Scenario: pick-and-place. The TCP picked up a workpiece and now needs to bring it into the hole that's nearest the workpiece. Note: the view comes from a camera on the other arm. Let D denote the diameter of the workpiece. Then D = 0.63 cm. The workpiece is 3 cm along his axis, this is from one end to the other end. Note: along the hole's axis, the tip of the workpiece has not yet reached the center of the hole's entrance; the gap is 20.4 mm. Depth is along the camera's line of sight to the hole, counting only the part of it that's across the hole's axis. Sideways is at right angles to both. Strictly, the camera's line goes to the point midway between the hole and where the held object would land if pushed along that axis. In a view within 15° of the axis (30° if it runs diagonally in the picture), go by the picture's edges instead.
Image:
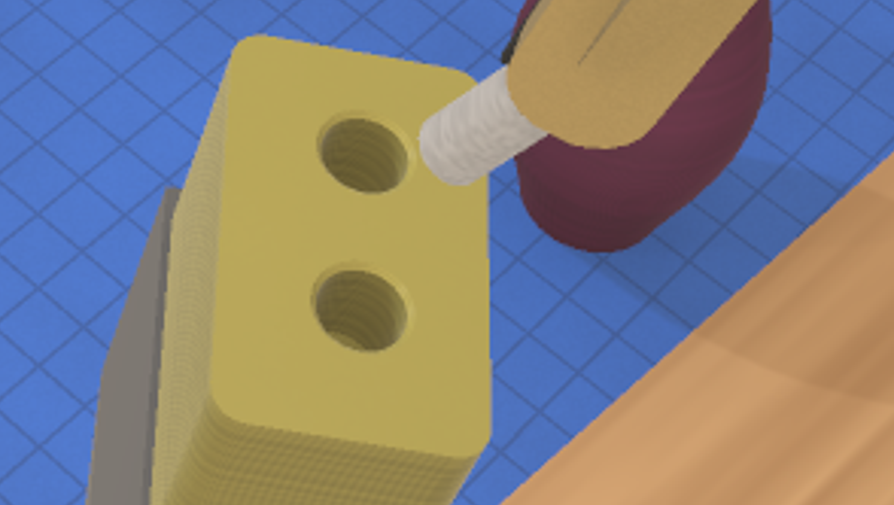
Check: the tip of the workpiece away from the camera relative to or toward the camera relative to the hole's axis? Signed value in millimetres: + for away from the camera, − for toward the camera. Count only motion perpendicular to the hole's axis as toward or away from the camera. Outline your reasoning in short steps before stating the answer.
Tip at (451, 150), hole at (363, 306)
Gap along the axis ≈ 20.4 mm
Pushed straight in, it lands at (386, 282)
Its miss has a component of 31.6 px away from the camera
Scale that way ≈ 9.39 px/mm
Offset = 31.6 / 9.39 = 3.4 mm
So: 3.4
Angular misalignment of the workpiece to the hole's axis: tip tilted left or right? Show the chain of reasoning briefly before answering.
Tip at (451, 150)
10 mm back along its center line: (523, 102)
If it were straight, that would be at (486, 77)
The difference has a component of 43.6 px right
At about 12.9 px/mm, that's 43.6 / 12.9 = 3.4 mm
Its rear end leans asin(3.4 / 10) = 20° that way, so its tip points left
So: left
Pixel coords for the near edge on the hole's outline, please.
(345, 341)
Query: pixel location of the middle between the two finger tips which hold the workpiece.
(579, 54)
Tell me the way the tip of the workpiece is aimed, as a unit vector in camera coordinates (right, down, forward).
[-0.48, 0.43, 0.77]
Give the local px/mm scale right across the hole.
11.7
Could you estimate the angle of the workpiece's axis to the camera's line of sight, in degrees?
43°
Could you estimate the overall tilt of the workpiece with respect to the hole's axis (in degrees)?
20°
